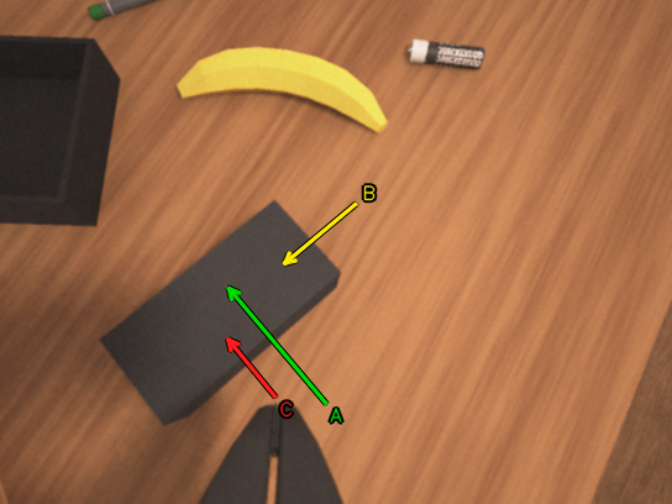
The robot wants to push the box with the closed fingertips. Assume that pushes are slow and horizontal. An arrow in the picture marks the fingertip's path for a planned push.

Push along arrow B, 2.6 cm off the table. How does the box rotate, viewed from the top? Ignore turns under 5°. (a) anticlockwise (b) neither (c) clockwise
b
